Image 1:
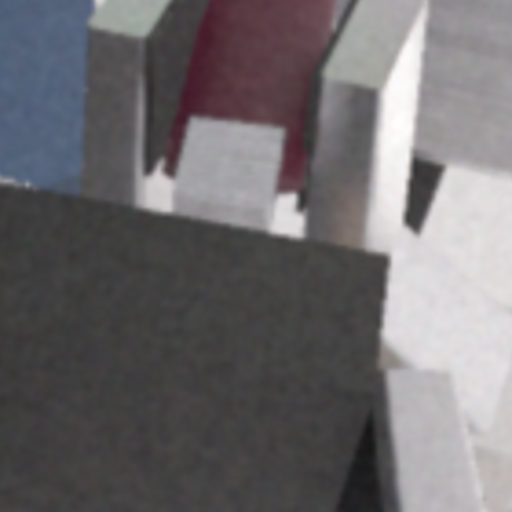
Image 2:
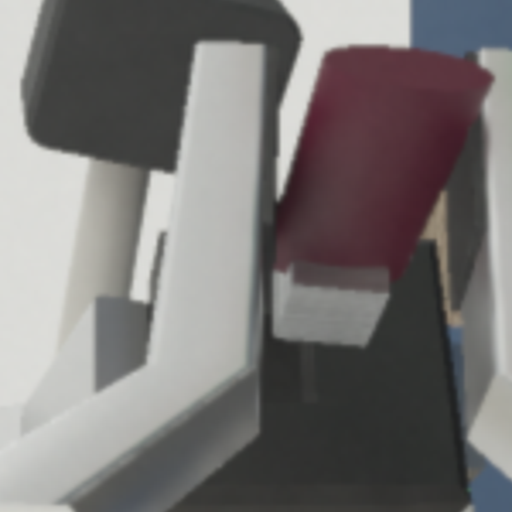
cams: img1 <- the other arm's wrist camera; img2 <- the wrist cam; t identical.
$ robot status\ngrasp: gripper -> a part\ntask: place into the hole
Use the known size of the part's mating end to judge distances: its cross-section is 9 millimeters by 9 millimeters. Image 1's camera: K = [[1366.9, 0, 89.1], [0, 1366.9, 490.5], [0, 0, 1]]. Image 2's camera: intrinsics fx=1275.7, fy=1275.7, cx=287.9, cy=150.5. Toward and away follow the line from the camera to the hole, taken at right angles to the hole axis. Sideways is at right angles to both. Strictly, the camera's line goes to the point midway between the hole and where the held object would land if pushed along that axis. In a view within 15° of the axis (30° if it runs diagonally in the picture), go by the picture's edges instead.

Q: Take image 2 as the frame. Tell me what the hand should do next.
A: Swing the part's tail end 3° right and 6° closer to the camera, pivoting on its tip. Twist it 5° counterclockwise, as seen from its tail end. Shift the part 2 mm left and 1 mm closer to the camera. Then guide it straight in.
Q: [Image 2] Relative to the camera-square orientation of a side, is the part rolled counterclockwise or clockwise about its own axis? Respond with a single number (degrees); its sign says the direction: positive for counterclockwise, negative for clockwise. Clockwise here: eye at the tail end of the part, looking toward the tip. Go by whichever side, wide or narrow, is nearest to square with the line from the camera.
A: 19
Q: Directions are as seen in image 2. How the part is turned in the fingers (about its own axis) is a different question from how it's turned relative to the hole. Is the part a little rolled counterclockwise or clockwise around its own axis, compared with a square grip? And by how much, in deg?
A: 1° counterclockwise
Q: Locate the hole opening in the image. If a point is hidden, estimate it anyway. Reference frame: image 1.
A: [223, 348]
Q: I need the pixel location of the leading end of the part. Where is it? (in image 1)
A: [218, 234]
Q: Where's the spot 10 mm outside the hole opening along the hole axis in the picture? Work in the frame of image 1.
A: [240, 270]
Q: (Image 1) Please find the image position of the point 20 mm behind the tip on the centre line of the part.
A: [251, 86]
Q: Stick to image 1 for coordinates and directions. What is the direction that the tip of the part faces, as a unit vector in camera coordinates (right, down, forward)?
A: [-0.21, 0.84, -0.49]
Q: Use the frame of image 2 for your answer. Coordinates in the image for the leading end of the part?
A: [318, 303]
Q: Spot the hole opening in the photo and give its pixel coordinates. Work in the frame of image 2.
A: [267, 357]
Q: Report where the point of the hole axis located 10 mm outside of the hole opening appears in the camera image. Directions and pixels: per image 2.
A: [284, 320]
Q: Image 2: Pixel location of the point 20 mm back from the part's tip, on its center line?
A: [364, 186]
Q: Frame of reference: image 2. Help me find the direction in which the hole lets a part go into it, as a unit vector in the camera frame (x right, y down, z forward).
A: [-0.18, 0.51, 0.84]
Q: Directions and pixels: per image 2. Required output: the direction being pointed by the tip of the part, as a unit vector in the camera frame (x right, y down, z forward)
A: [-0.18, 0.60, 0.78]
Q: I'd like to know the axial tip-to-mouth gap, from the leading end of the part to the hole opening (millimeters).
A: 14
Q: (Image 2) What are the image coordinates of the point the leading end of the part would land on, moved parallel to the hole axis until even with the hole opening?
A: [292, 358]
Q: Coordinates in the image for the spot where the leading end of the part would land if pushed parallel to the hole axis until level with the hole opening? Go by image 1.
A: [193, 343]
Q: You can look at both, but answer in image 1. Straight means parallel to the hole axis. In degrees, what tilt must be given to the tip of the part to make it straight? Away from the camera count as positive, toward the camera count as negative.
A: -6°
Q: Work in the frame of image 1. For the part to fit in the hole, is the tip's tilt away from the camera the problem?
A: Yes
